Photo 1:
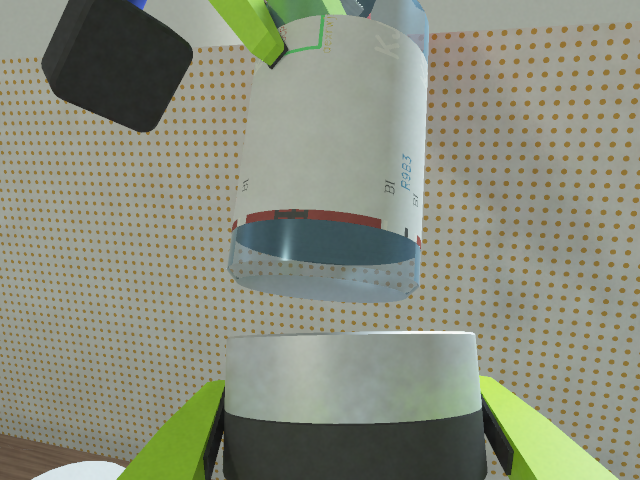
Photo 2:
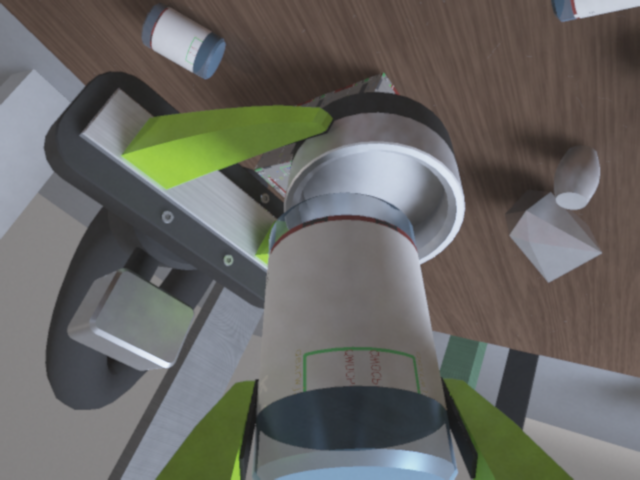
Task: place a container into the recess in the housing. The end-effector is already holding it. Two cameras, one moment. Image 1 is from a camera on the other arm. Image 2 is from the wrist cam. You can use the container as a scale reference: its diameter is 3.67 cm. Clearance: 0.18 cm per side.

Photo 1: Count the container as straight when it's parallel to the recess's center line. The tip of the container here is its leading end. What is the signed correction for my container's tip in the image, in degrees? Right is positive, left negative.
6°
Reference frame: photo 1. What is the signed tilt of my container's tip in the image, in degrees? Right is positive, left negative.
-6°
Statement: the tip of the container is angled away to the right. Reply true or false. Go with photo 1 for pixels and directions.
false
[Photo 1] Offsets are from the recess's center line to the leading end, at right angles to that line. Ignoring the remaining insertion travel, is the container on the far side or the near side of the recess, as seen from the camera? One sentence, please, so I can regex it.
It is on the near side.
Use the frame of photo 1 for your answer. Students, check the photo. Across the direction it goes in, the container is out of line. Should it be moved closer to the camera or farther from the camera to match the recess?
Farther
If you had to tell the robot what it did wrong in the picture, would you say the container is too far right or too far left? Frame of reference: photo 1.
I'd say it's too far left.
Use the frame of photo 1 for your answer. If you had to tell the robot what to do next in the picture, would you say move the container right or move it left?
I'd say move it right.
